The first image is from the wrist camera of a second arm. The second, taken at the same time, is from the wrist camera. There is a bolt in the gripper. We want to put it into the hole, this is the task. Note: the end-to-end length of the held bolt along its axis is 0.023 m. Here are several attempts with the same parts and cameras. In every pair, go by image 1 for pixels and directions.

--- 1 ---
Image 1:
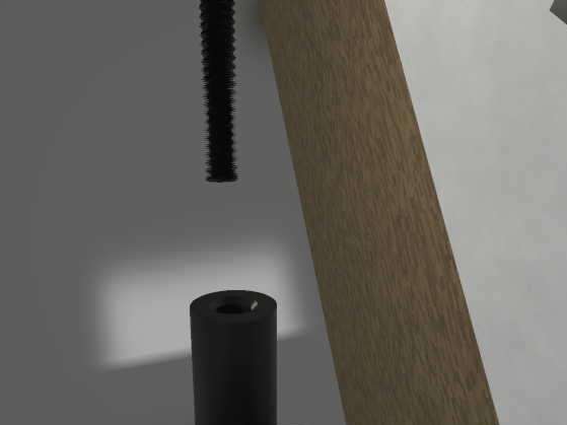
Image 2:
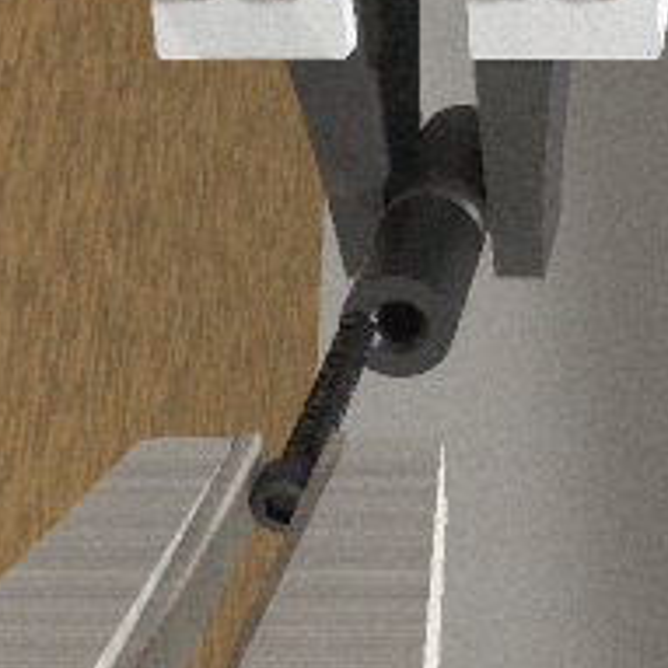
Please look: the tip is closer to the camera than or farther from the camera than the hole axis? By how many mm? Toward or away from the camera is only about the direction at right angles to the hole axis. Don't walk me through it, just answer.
closer, 9.0 mm

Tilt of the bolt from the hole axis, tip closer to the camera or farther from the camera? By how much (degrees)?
0.0°

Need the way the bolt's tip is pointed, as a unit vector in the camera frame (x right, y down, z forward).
[0.01, 0.97, 0.23]

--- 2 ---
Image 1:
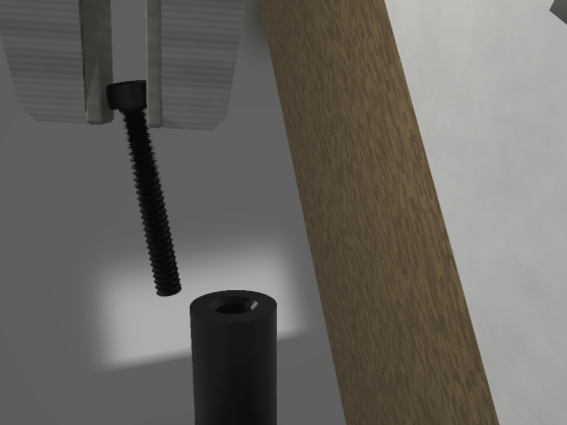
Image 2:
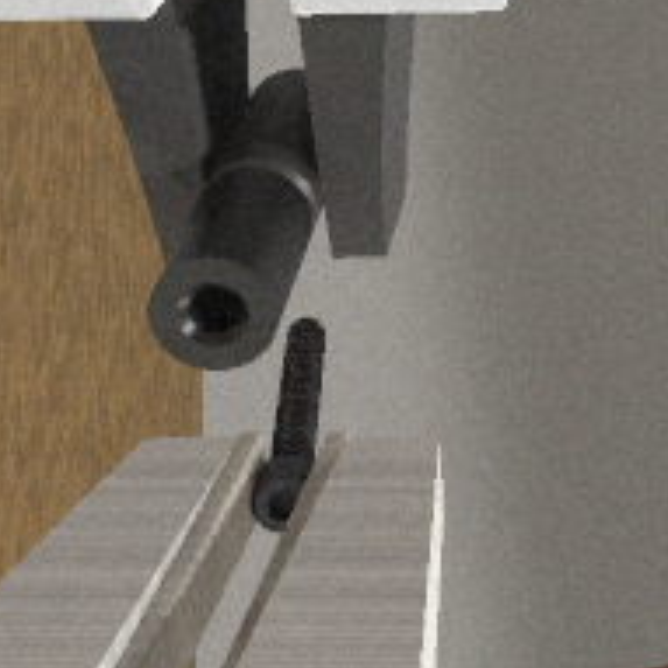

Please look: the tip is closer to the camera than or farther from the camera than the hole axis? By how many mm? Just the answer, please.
farther, 1.6 mm

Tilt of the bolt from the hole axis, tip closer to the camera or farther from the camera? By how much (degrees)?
farther, 1.7°

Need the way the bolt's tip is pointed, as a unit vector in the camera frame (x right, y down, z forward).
[0.13, 0.95, 0.27]

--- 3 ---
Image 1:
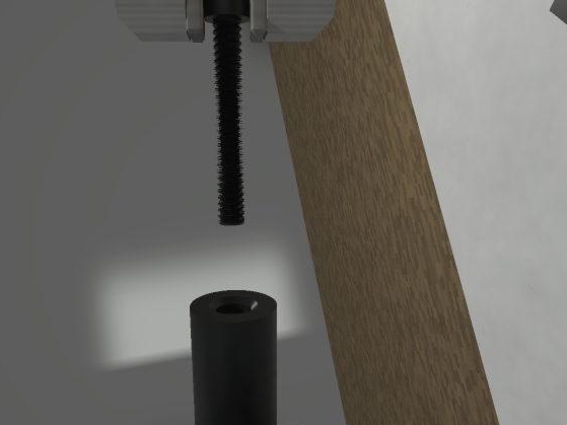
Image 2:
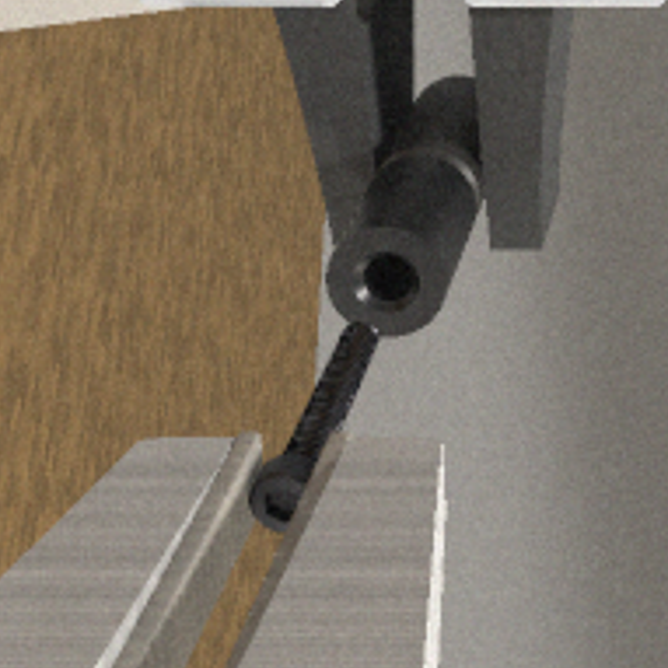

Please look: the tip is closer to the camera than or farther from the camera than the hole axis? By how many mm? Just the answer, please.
0.0 mm

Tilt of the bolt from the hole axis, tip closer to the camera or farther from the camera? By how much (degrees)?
0.0°

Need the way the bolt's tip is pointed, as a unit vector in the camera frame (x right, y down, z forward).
[0.01, 0.97, 0.23]

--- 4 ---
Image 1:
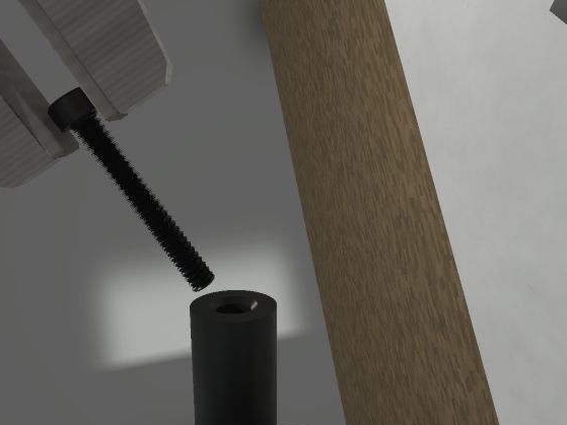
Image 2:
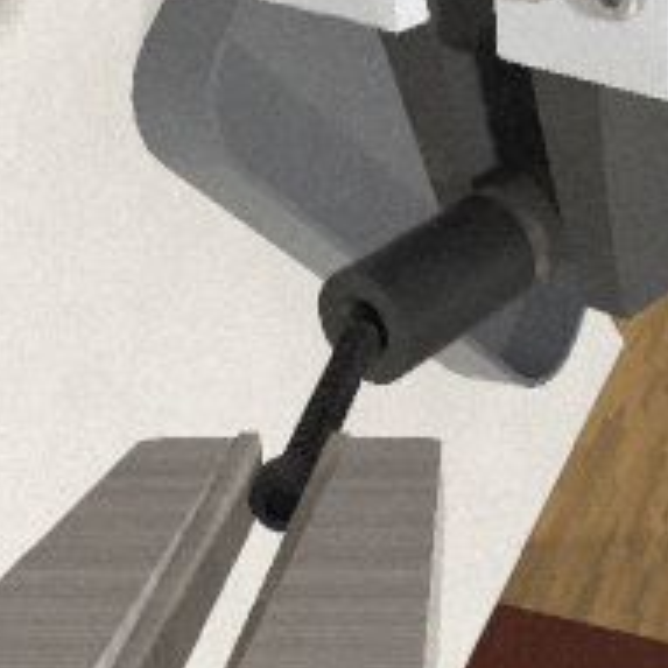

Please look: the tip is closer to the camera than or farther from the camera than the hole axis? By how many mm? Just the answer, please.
closer, 1.6 mm

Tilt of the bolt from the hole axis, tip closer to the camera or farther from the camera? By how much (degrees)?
farther, 2.5°

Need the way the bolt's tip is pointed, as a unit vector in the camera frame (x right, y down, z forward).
[0.54, 0.80, 0.27]

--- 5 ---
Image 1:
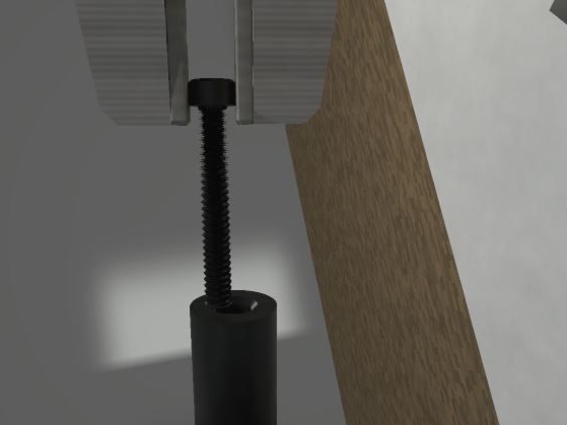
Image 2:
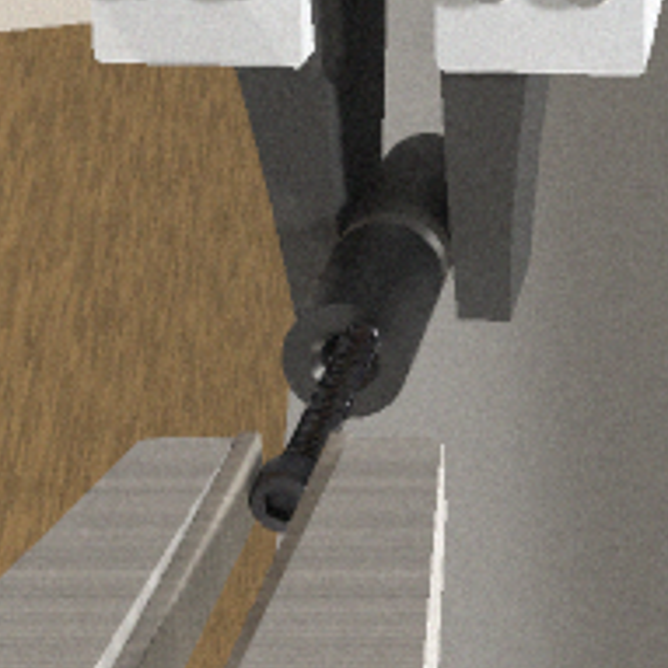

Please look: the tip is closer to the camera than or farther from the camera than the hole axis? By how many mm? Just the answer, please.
closer, 2.6 mm

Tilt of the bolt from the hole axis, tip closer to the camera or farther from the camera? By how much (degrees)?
0.0°

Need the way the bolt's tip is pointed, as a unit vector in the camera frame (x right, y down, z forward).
[0.01, 0.97, 0.23]

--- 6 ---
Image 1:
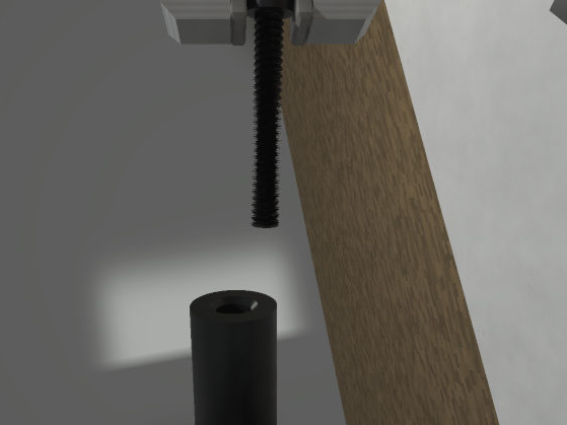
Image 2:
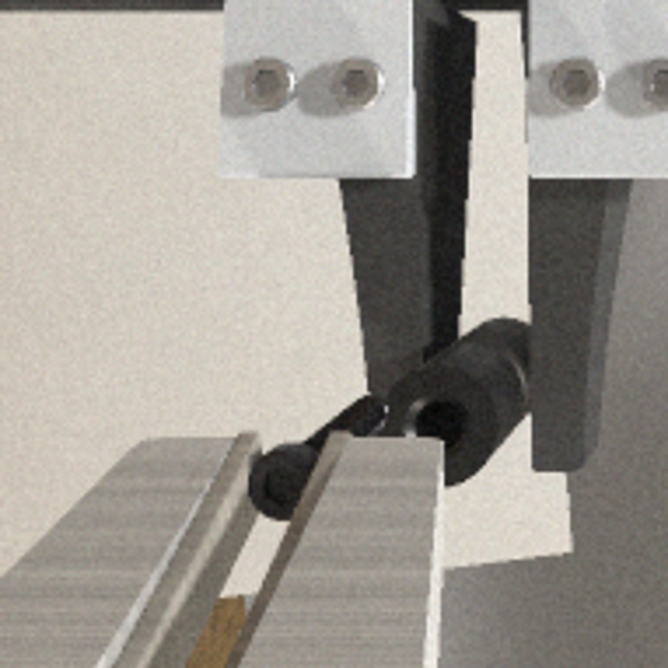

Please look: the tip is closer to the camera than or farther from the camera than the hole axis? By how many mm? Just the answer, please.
closer, 2.5 mm

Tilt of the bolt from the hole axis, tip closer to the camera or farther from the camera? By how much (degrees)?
closer, 2.4°

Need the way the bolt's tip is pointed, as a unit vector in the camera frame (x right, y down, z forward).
[-0.02, 0.98, 0.19]
